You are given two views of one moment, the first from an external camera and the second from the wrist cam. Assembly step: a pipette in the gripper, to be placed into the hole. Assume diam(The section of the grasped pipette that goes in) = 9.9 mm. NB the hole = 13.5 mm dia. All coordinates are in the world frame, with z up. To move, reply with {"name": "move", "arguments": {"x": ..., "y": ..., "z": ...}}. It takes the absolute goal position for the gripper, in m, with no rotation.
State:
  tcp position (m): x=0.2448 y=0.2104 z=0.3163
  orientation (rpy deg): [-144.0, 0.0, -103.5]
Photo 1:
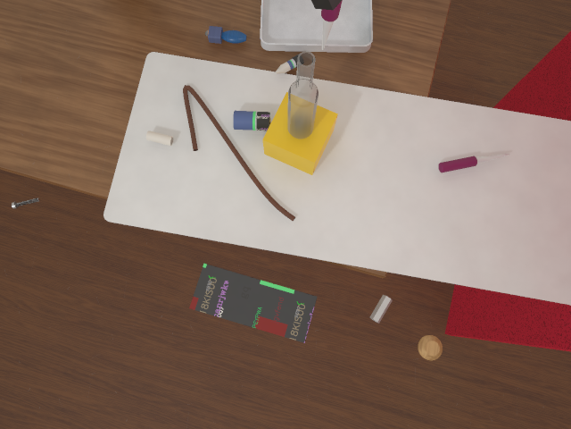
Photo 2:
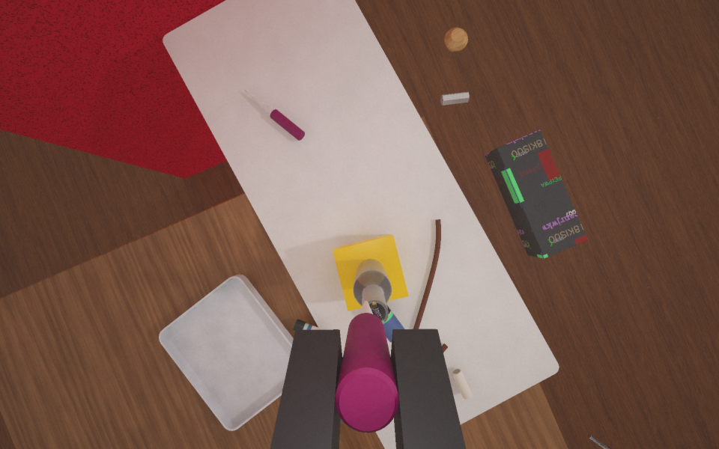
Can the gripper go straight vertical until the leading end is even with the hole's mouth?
{"name": "move", "arguments": {"x": 0.2448, "y": 0.2104, "z": 0.2938}}
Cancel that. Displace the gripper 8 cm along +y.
{"name": "move", "arguments": {"x": 0.2448, "y": 0.2904, "z": 0.3163}}
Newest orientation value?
[-144.0, 0.0, -103.5]
